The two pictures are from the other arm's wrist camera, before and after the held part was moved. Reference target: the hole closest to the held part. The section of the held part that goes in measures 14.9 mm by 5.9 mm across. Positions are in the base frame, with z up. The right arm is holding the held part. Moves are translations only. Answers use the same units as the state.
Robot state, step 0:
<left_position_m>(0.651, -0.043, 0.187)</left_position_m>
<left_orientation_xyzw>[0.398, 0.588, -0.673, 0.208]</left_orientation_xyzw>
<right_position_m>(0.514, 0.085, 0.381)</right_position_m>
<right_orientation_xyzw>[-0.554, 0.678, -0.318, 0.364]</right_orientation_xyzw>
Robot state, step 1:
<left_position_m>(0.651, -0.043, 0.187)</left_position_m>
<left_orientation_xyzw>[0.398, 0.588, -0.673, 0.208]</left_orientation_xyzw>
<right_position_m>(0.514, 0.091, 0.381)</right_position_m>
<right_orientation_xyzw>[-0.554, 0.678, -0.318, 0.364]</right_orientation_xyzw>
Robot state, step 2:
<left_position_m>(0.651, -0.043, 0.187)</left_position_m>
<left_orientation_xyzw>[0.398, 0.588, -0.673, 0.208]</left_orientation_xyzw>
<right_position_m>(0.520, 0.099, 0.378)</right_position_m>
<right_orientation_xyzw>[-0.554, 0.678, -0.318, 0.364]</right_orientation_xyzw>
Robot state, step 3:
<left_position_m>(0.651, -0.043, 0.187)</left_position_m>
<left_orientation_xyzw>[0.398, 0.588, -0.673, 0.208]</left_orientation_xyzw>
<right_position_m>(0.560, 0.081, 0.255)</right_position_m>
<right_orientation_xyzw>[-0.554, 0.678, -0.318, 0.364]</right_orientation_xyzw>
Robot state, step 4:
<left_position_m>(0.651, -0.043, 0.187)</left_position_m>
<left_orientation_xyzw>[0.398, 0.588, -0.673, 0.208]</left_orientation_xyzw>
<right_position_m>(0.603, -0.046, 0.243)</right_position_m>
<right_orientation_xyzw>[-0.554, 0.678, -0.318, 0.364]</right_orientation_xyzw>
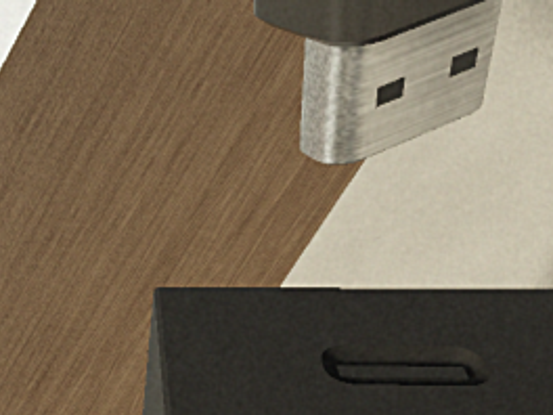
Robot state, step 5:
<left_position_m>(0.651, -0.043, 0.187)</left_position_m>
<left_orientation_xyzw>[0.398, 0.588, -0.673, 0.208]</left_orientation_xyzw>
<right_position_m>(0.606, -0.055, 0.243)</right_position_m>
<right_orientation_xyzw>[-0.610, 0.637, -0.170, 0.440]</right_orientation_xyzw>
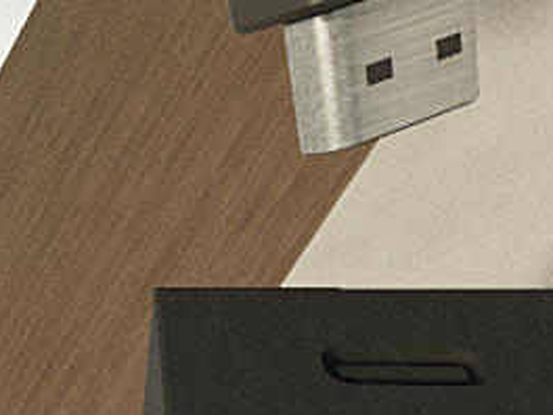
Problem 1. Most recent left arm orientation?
[0.398, 0.588, -0.673, 0.208]
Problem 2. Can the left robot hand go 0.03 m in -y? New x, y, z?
(0.651, -0.073, 0.187)
